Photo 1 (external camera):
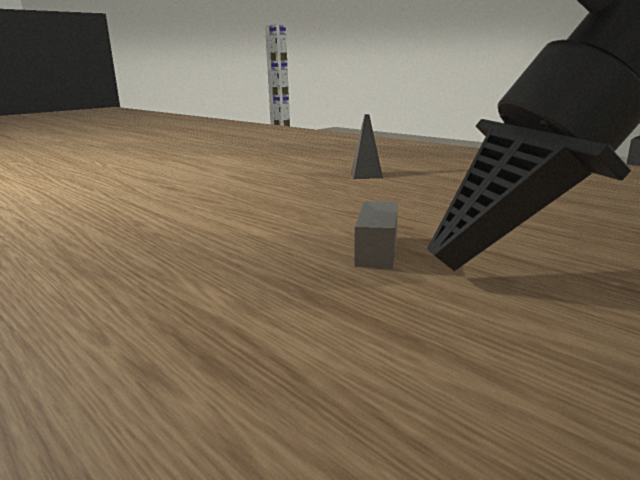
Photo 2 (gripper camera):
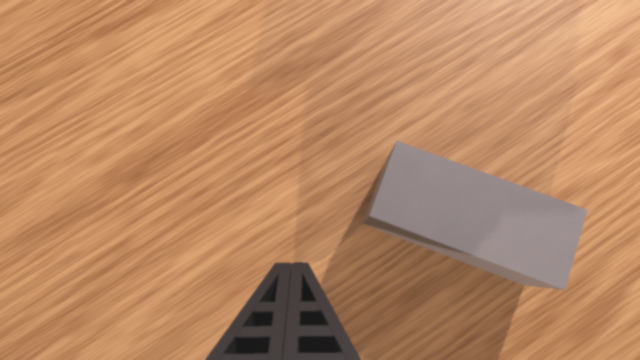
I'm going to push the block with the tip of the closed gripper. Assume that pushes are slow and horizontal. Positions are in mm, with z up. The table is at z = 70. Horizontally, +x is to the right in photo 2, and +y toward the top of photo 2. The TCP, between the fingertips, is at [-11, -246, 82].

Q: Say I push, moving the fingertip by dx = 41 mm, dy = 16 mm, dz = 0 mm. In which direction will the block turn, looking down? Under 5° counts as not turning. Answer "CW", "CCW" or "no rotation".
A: CW

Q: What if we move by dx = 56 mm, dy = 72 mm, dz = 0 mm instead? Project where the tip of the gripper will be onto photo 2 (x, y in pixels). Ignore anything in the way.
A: [477, 44]

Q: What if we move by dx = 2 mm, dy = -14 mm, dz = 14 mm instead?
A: [296, 343]

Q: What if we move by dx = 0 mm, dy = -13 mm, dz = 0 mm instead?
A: [292, 330]
